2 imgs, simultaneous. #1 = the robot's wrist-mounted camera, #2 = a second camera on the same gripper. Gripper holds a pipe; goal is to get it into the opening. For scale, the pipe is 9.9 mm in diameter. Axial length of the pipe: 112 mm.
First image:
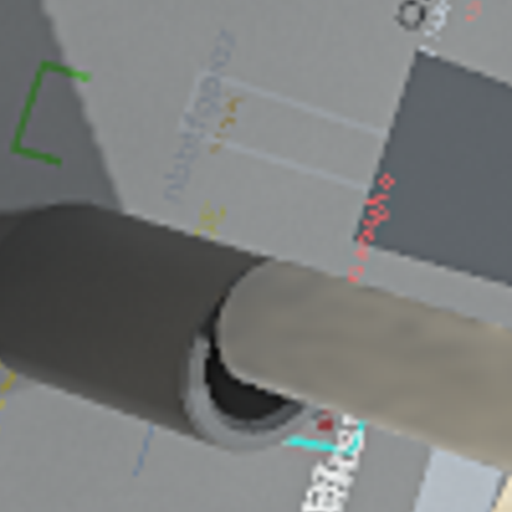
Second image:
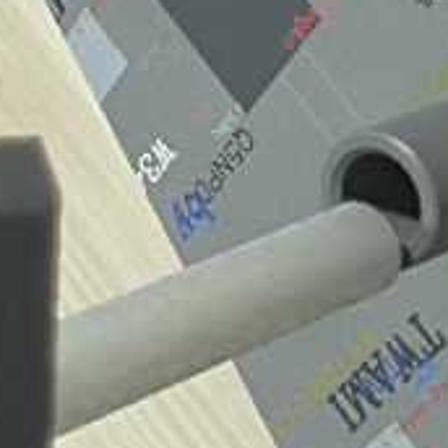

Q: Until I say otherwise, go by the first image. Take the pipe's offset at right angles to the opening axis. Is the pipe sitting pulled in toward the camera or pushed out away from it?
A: Pulled in toward the camera, 3.2 mm.

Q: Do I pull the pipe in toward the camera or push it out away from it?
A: Push it out away from the camera, 3.2 mm.

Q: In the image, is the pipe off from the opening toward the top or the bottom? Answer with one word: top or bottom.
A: top

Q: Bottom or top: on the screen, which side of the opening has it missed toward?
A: top

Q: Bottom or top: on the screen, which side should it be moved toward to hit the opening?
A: bottom
